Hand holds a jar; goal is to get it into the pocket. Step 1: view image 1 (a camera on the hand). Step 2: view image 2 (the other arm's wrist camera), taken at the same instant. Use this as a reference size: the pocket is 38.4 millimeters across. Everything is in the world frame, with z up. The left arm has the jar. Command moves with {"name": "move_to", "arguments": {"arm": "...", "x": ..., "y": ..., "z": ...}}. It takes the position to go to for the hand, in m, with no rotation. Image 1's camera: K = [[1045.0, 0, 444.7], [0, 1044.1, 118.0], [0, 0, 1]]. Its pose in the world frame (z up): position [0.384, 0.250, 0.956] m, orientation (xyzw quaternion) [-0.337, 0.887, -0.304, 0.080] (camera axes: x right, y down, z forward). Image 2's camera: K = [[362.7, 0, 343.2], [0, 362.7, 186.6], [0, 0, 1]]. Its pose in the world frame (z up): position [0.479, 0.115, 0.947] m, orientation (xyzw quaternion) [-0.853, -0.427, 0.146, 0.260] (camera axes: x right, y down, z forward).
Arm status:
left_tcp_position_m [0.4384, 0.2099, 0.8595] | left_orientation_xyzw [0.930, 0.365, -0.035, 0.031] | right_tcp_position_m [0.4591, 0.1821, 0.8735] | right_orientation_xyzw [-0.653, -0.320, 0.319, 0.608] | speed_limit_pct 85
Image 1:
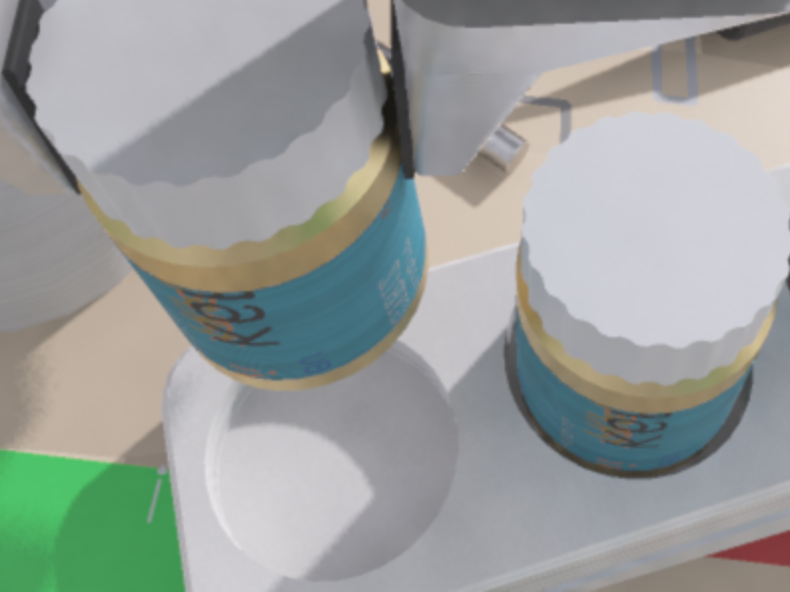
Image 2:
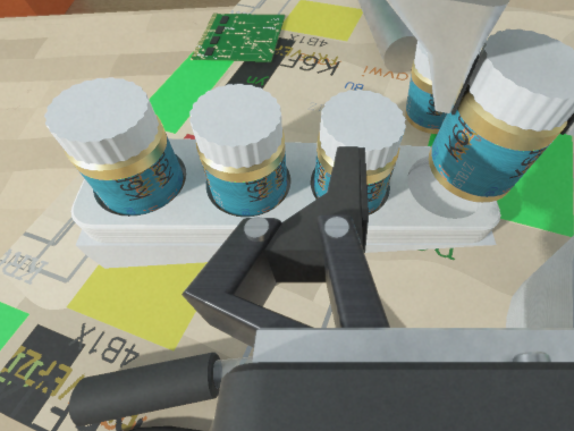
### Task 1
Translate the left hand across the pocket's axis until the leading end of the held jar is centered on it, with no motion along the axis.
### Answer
{"name": "move_to", "arguments": {"arm": "left", "x": 0.4291, "y": 0.2206, "z": 0.8590}}
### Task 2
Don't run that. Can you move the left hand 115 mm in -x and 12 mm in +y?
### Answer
{"name": "move_to", "arguments": {"arm": "left", "x": 0.3234, "y": 0.2219, "z": 0.8595}}
